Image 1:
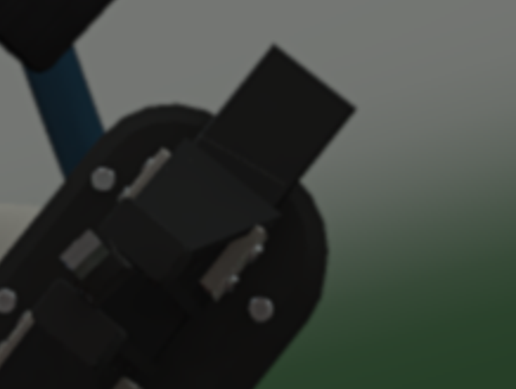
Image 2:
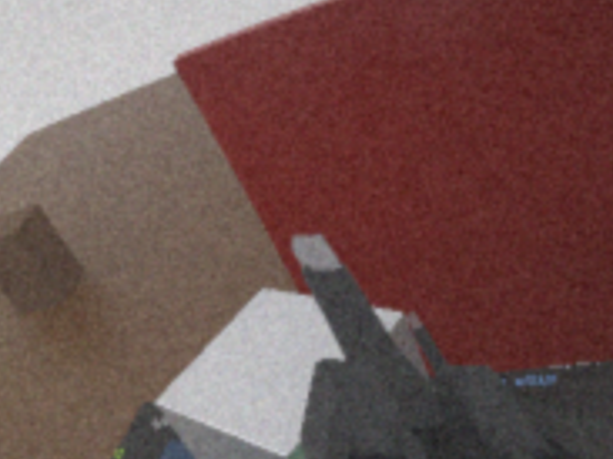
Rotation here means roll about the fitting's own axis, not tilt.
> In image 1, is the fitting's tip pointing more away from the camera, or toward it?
toward

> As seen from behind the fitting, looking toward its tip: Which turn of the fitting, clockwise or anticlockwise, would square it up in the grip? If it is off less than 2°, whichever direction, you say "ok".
clockwise
